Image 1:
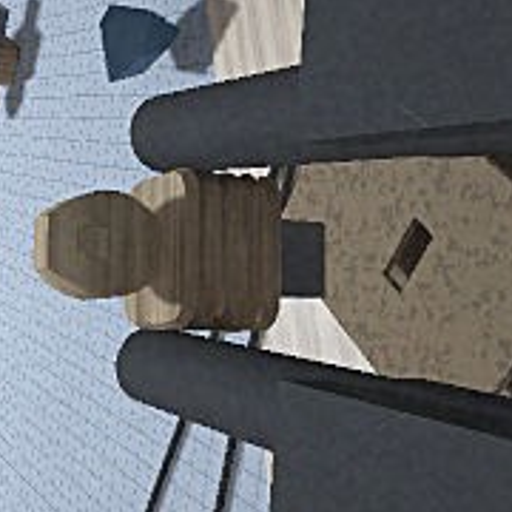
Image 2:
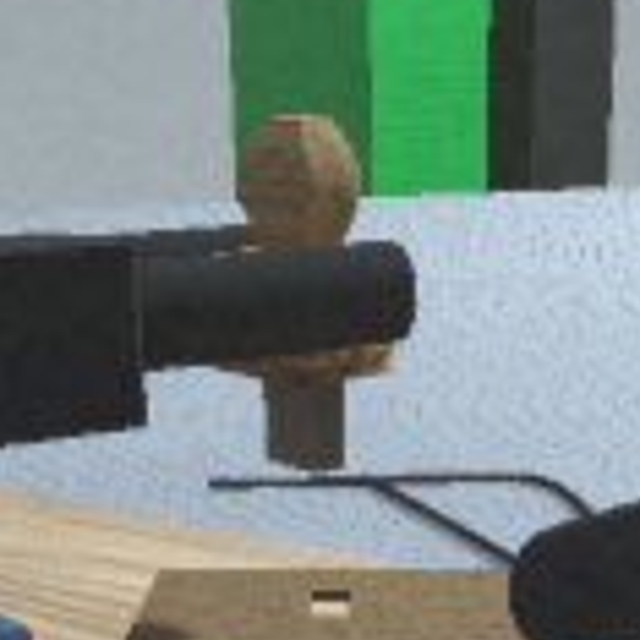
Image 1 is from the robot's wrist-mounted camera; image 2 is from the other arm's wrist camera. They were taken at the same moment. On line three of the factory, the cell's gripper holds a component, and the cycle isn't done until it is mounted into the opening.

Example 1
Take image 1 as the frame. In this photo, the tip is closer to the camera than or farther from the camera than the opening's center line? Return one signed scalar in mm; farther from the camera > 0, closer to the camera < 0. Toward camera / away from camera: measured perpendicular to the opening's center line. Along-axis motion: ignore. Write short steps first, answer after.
Image 1: tip at (315, 261), opening at (407, 255)
Image 2: tip at (304, 465), opening at (329, 602)
Let g be the gap along the axis, d the offset away from image 1's camera, and s the offset downward in image 1
s ≈ 2.2 mm
In image 1 it looks 14.8 mm out along the axis: 0.75 g + 0.67 d - 0.01 s = 14.8
In image 2 it looks -3.4 mm across the axis (right is positive): 0.86 d - 0.51 s = -3.4
Solving: g = 22.1 mm, d = -2.6 mm
So: -2.6

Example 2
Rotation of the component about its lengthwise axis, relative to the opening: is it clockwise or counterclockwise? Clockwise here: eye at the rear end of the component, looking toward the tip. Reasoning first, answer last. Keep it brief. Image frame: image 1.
Across its tip, its midline runs from (314, 297) to (315, 226)
Matched to the opening, that would run from (301, 289) to (329, 232)
So it's rolled about 41° counterclockwise
So: Counterclockwise

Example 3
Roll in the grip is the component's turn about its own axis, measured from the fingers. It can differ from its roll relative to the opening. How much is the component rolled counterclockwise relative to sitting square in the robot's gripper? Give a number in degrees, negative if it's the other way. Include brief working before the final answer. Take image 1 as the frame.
Across its tip, its midline runs from (314, 297) to (315, 226)
Square in the fingers, that would run from (312, 296) to (318, 226)
So it's rolled about 7° counterclockwise
So: 7
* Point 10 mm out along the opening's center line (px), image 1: (363, 252)
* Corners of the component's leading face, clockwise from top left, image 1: (305, 228), (325, 224), (325, 296), (304, 297)
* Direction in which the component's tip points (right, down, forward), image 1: [0.92, 0.05, 0.40]
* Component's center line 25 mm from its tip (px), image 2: (301, 298)
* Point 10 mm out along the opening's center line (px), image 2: (327, 542)
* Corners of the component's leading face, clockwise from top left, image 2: (267, 461), (295, 456), (342, 469), (313, 474)
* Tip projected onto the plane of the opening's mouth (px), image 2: (308, 602)
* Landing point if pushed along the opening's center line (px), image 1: (416, 268)
